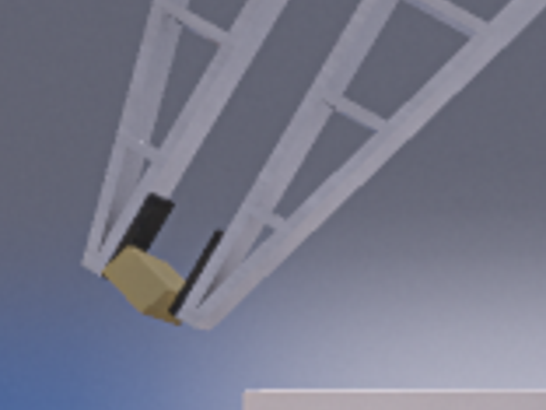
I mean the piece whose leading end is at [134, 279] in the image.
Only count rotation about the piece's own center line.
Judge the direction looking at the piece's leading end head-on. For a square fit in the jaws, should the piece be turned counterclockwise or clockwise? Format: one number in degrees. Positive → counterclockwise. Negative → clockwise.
18
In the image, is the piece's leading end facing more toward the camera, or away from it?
Toward
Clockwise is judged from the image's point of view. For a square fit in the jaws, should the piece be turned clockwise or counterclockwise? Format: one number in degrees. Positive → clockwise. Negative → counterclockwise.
-18
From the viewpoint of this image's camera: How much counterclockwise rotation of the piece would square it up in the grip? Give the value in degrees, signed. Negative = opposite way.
18
